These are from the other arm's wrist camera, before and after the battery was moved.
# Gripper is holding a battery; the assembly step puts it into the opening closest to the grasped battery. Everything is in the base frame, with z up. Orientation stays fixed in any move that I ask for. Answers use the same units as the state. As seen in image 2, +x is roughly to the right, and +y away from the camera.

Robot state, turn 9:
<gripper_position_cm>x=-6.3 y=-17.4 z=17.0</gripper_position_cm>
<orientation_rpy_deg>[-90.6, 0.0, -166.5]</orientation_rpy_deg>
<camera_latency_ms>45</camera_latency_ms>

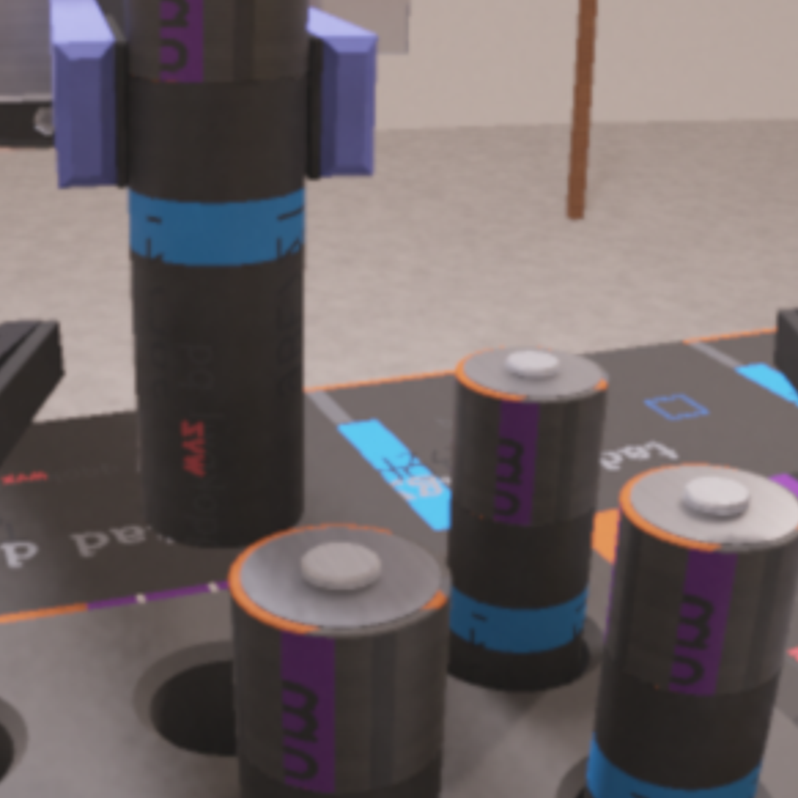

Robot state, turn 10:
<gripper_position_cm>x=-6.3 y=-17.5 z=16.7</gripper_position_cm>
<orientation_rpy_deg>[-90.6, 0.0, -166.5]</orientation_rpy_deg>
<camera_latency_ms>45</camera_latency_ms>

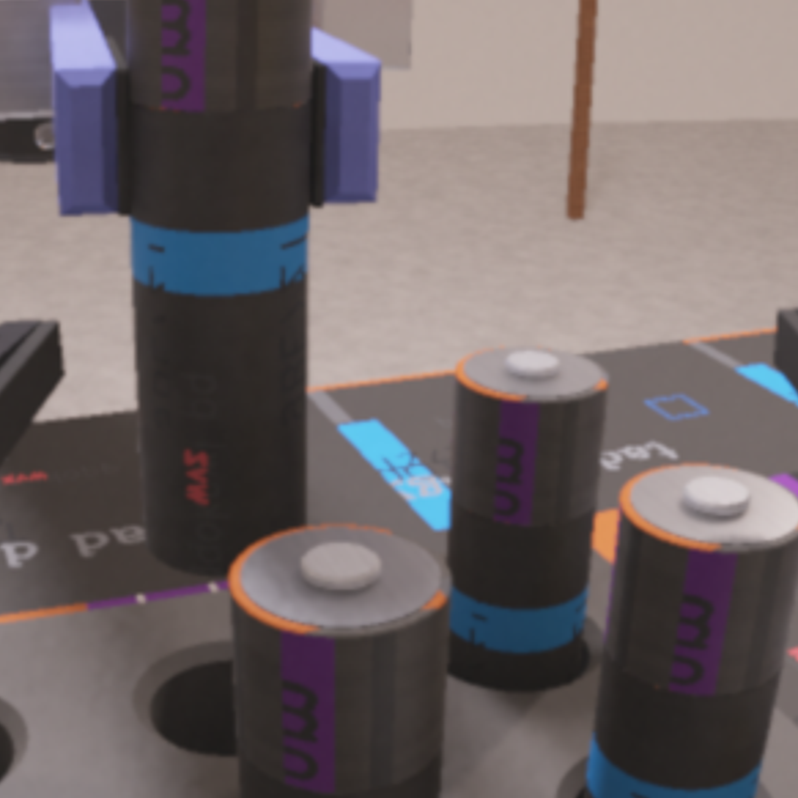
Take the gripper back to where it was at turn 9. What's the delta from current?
x=0.0 y=0.1 z=0.3
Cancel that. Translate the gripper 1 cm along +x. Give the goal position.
x=-5.3 y=-17.5 z=16.7
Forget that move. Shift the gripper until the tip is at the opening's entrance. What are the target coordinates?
x=-6.3 y=-17.4 z=14.5
